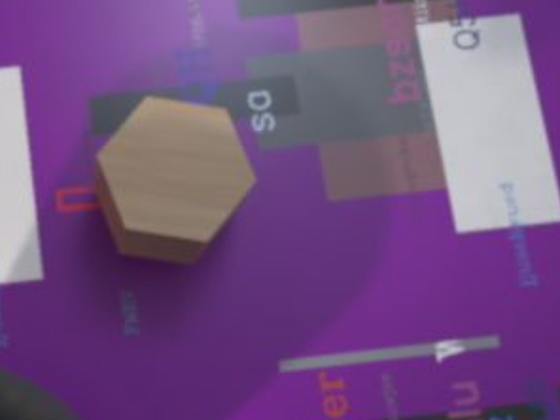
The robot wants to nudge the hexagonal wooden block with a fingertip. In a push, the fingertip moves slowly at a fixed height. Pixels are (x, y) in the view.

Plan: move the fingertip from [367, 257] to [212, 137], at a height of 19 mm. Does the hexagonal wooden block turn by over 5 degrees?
Yes.
